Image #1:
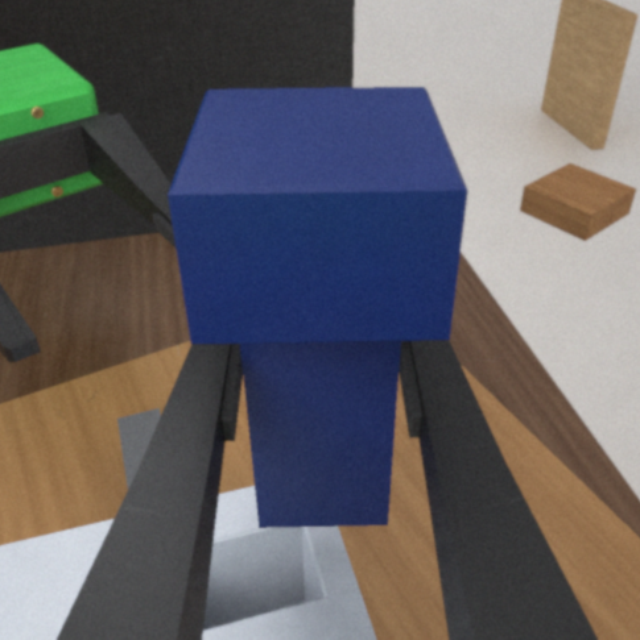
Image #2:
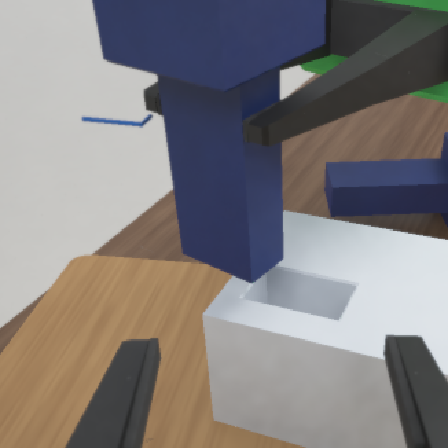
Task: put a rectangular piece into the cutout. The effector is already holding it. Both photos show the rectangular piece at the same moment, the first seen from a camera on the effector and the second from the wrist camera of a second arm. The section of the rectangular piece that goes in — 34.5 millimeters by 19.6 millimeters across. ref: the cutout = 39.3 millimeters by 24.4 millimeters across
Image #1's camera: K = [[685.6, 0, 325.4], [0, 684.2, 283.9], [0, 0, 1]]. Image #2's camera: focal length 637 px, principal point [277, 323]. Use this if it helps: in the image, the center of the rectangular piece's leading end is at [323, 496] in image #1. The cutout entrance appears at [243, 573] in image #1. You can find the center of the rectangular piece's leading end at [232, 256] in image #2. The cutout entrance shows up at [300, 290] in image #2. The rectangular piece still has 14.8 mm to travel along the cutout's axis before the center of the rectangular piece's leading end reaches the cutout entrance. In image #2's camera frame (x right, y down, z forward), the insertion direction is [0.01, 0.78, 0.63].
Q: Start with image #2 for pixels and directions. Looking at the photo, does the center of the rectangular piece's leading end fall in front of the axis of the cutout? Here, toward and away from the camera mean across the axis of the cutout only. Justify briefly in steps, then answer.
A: Image #2: tip at [232, 256], cutout at [300, 290]
Image #1: tip at [323, 496], cutout at [243, 573]
Let g be the gap along the axis, d the offset away from image #2's camera, and s the offset to the right in image #2
s ≈ -26.0 mm
In image #2 it looks 12.7 mm out along the axis: 0.81 g + 0.58 d + 0.04 s = 12.7
In image #1 it looks 15.4 mm out along the axis: 0.52 g - 0.76 d - 0.38 s = 15.4
Solving: g = 14.9 mm, d = 2.9 mm
Final answer: No
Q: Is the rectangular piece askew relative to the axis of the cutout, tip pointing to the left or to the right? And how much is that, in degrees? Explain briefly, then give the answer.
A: Tip at [232, 256]
50 mm back along its center line: [222, 131]
If it were straight, that would be at [224, 130]
The difference has a component of 2.1 px to the left
At about 2.99 px/mm, that's 2.1 / 2.99 = 0.7 mm
Its top leans asin(0.7 / 50) = 1° that way, so its tip points to the right
Final answer: Right, 1 degree
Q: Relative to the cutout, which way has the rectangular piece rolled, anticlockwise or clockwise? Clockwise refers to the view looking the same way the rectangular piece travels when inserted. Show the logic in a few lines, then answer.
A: Across its tip, its midline runs from [199, 242] to [268, 271]
Matched to the cutout, that would run from [192, 248] to [274, 265]
So it's rolled about 15° clockwise
Final answer: Clockwise
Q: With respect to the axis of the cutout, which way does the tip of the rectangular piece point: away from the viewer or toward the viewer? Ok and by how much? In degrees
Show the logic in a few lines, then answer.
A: If it were straight, the rectangular piece would be seen about 57° from end-on
It's seen about 56° from end-on
Its top leans 57 - 56 = 1° toward the viewer, so its tip points away from the viewer
Final answer: Away, 1 degree
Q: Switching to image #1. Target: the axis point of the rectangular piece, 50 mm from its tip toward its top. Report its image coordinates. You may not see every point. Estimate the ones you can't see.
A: [320, 360]
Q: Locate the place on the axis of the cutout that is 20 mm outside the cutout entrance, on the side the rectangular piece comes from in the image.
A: [237, 530]
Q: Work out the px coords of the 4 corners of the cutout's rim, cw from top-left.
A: [166, 553], [301, 519], [324, 595], [175, 636]
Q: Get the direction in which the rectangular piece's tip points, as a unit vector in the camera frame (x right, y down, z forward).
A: [0.01, 0.82, 0.57]
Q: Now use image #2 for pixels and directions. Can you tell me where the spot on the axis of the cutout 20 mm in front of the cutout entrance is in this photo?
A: [301, 247]
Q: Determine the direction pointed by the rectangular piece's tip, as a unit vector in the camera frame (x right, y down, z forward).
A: [0.02, 0.77, 0.64]
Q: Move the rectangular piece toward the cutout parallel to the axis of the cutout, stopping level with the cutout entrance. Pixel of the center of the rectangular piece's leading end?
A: [234, 287]
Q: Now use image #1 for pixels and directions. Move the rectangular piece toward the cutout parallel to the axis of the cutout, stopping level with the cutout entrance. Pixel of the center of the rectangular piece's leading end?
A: [323, 527]
